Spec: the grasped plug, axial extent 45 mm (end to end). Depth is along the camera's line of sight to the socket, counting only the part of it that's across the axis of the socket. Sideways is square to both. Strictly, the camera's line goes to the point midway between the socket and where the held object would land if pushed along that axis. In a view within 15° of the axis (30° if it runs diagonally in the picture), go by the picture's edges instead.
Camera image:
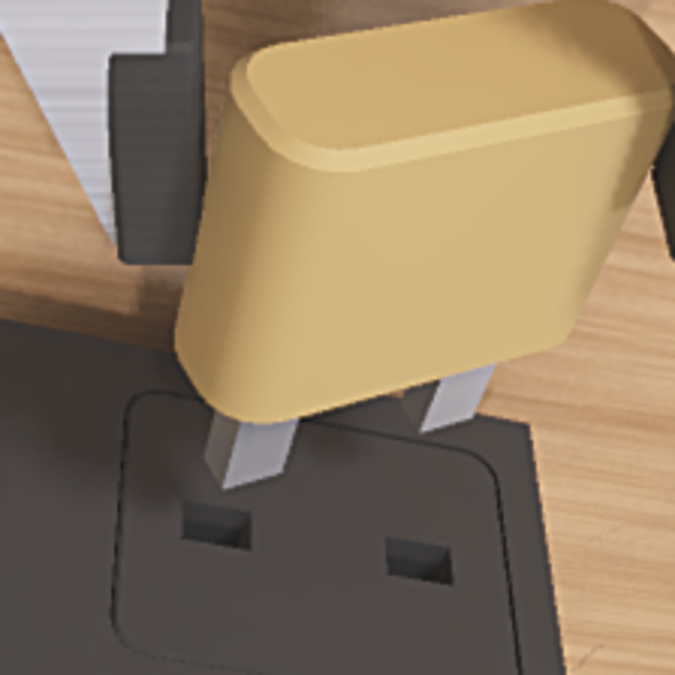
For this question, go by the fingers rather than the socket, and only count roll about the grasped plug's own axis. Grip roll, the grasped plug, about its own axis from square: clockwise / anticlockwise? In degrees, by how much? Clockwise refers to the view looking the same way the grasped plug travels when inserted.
Anticlockwise, 27 degrees

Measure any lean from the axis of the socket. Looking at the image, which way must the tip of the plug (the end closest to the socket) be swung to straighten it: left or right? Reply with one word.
left

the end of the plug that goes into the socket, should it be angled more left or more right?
left

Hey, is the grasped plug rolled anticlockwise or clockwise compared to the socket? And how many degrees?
Anticlockwise, 27 degrees

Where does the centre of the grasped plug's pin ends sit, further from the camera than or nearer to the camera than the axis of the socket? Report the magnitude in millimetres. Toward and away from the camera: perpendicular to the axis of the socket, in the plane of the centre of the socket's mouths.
Further, 0.1 mm

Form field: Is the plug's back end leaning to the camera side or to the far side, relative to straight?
The back end leans 3° to the camera side.

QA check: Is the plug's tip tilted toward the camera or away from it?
The tip is tilted 3° away from the camera.
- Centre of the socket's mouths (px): (319, 543)
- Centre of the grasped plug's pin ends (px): (340, 440)
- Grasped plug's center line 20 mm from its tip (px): (392, 295)
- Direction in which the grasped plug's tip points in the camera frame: [-0.19, 0.63, 0.76]
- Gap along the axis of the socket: 14.8 mm
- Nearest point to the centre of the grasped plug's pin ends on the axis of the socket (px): (366, 454)
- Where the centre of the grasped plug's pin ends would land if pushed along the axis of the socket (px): (296, 530)
